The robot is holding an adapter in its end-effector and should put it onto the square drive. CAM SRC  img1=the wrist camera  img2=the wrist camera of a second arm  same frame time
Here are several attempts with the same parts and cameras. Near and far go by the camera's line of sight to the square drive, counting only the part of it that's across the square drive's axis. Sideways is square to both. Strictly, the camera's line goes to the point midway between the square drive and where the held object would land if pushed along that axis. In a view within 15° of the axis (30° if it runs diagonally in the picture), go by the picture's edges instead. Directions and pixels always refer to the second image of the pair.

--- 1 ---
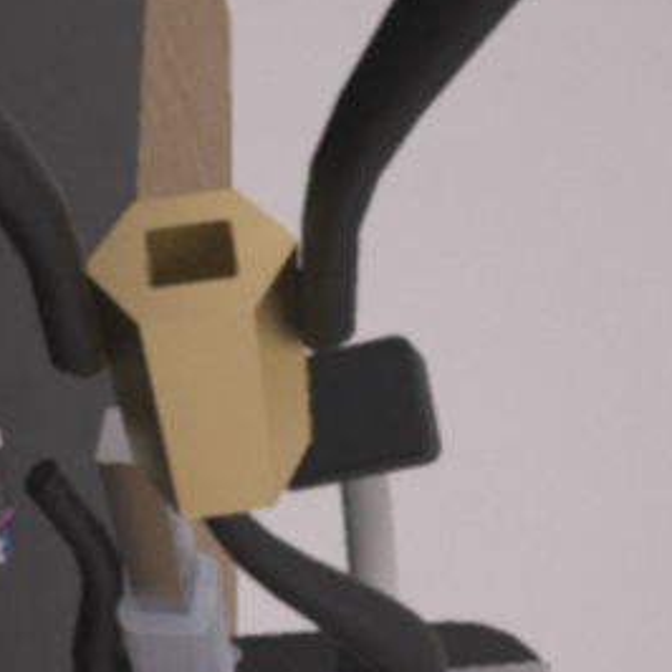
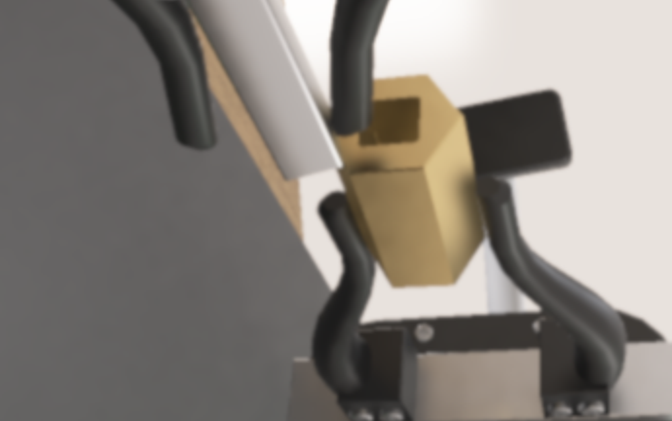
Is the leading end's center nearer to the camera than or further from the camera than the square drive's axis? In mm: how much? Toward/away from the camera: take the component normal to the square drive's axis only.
2 mm further
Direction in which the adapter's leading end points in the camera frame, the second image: [-0.27, -0.49, -0.83]

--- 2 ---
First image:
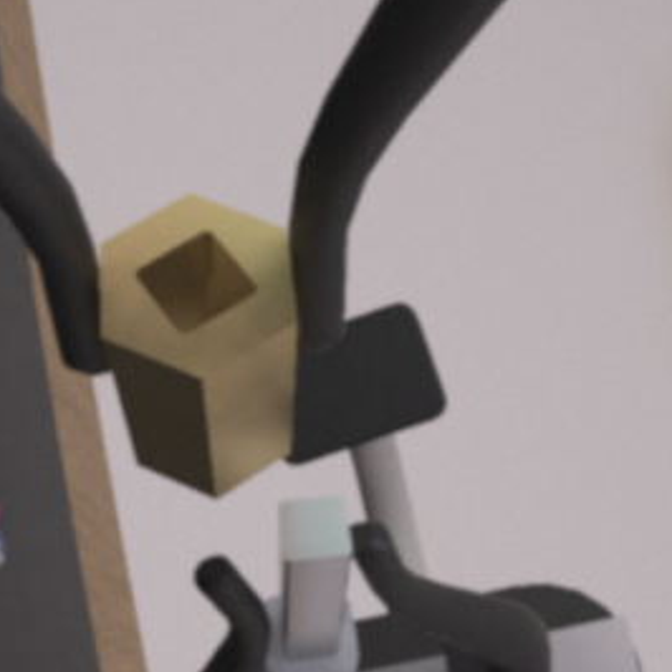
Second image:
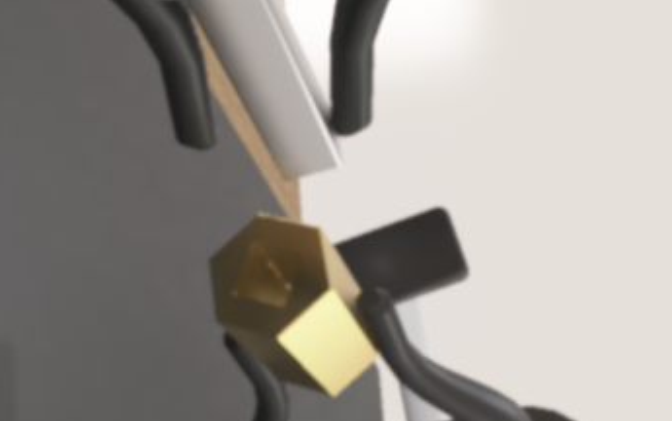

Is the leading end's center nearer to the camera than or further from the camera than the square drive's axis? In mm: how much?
6 mm nearer
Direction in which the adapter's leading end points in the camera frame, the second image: [-0.29, -0.36, -0.89]

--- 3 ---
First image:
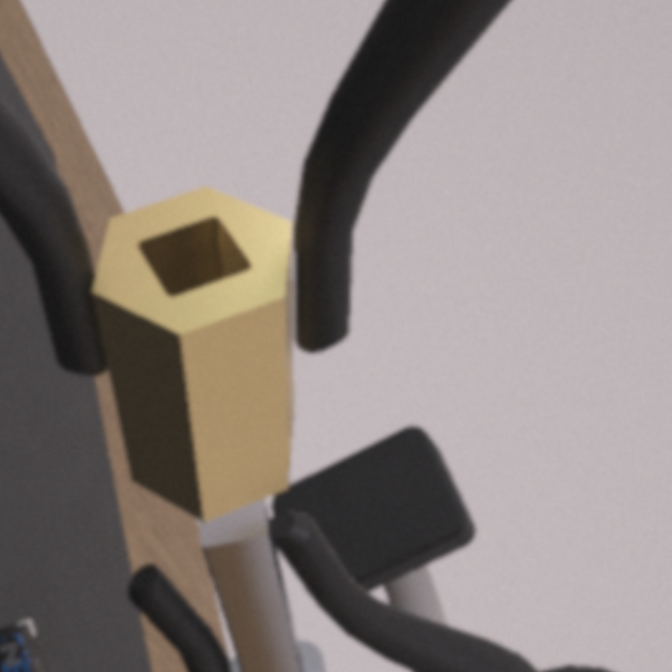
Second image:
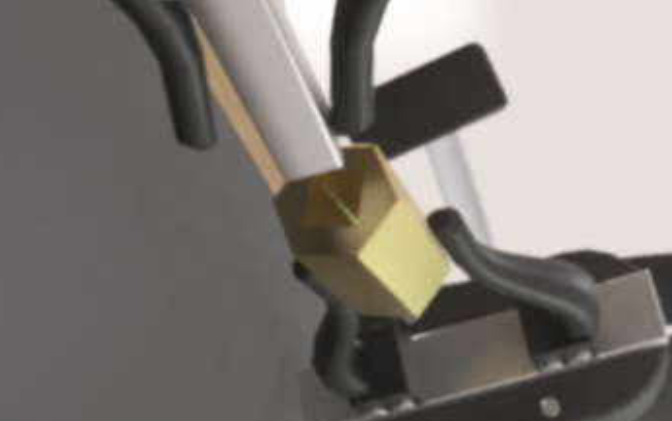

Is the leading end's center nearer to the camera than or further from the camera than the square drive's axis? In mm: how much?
0 mm
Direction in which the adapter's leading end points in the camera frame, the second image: [-0.39, -0.29, -0.87]

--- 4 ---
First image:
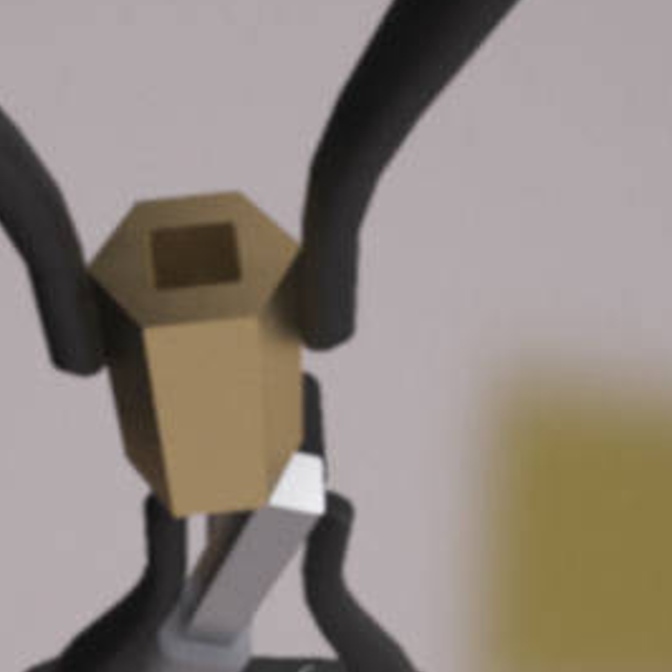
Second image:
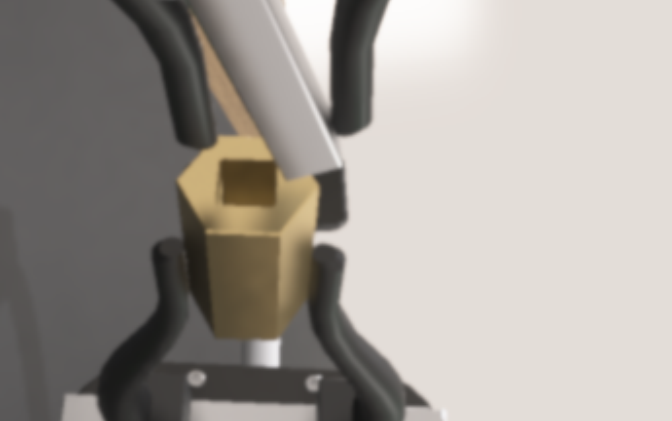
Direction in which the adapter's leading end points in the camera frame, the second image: [0.04, -0.51, -0.86]

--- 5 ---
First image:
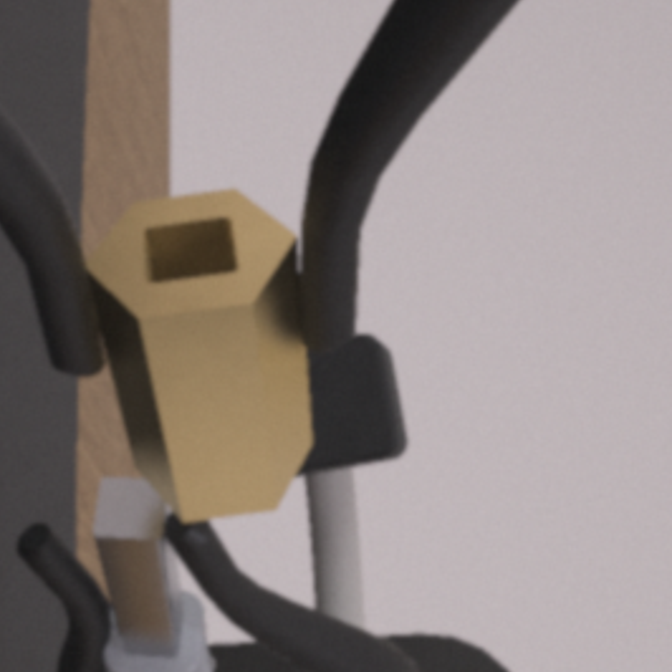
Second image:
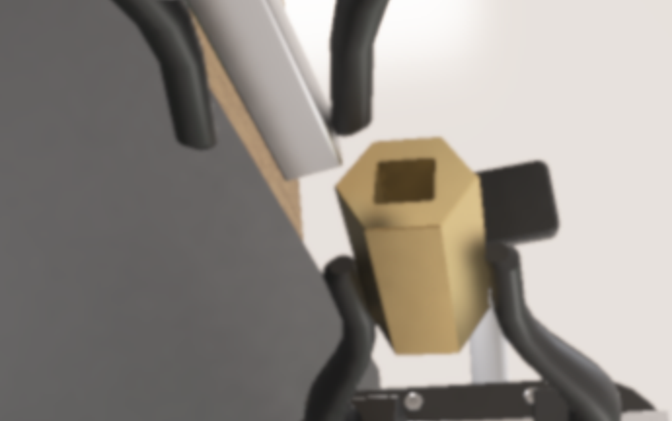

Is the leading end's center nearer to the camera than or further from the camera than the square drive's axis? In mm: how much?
6 mm nearer
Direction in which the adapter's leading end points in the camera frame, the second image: [-0.22, -0.59, -0.77]
